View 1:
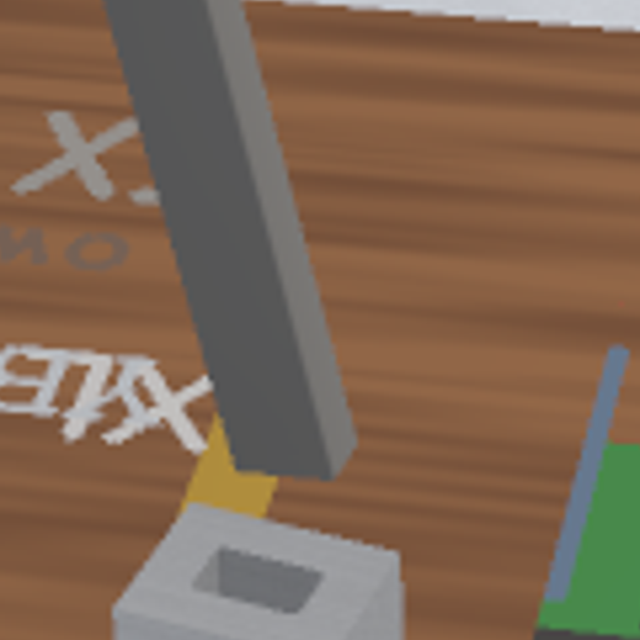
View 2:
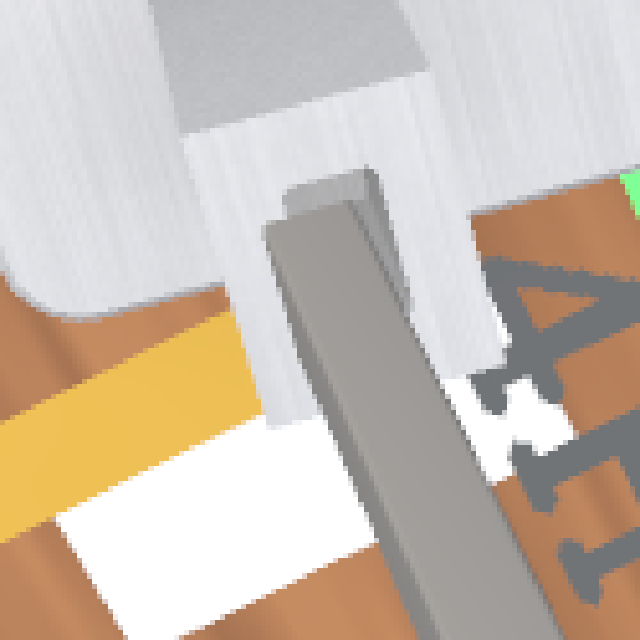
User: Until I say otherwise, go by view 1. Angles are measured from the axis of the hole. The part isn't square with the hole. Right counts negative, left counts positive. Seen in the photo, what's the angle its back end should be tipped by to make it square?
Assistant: -10.4°
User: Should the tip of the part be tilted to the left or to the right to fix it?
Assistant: The tip should be tilted to the left.
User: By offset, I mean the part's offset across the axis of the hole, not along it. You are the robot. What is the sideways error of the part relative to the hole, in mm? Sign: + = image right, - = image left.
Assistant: +3.5 mm
